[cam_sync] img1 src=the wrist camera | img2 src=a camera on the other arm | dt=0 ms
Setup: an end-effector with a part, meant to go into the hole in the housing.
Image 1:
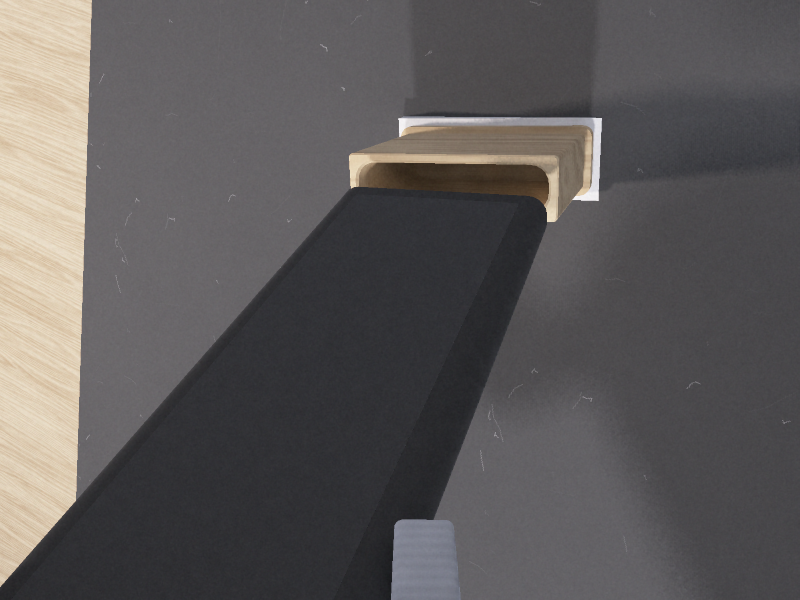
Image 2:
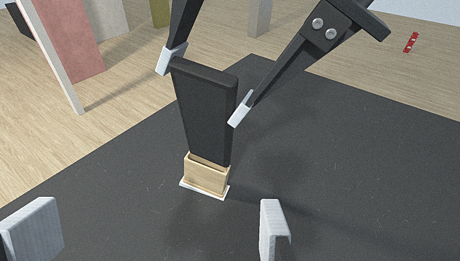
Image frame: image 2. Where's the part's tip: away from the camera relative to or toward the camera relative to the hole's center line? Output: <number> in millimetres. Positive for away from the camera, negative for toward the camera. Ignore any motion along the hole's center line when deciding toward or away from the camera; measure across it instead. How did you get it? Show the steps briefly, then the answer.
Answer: Image 2: leading end at (209, 156), hole at (207, 161)
Image 1: leading end at (442, 209), hole at (449, 186)
Let g be the gap along the axis, d the offset away from image 2's camera, and s the offset to the right in image 2
s ≈ 1.9 mm
In image 2 it looks 6.1 mm out along the axis: 0.61 g + 0.79 d = 6.1
In image 1 it looks 3.9 mm across the axis (down is positive): -0.98 d + 0.21 s = 3.9
Solving: g = 14.6 mm, d = -3.6 mm
Answer: -3.6

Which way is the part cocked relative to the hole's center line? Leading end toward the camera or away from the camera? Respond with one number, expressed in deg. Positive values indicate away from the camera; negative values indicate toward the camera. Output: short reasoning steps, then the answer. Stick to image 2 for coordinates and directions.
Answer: If it were straight, the part would be seen about 39° from end-on
It's seen about 25° from end-on
Its rear end leans 39 - 25 = 14° toward the camera, so its leading end points away from the camera
Answer: 14

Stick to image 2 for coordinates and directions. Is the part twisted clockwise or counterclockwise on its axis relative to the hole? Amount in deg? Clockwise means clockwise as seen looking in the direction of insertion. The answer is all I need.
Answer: 1° clockwise

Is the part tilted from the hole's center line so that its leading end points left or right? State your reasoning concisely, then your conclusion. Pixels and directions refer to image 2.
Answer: Leading end at (209, 156)
50 mm back along its center line: (207, 134)
If it were straight, that would be at (213, 125)
The difference has a component of 4.4 px left
At about 1.02 px/mm, that's 4.4 / 1.02 = 4.3 mm
Its rear end leans asin(4.3 / 50) = 5° that way, so its leading end points right
Answer: right
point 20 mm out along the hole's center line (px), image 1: (423, 202)
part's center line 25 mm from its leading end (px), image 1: (408, 263)
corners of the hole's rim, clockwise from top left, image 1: (356, 162), (548, 165), (547, 212), (359, 205)
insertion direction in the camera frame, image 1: [0.35, -0.31, 0.88]
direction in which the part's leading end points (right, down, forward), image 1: [0.33, -0.55, 0.77]
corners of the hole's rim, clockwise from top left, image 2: (190, 151), (228, 166), (225, 173), (186, 157)
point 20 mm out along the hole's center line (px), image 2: (208, 151)
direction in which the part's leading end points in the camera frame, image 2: [-0.04, 0.52, 0.86]
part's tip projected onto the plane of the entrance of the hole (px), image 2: (208, 164)
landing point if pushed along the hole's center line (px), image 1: (460, 198)
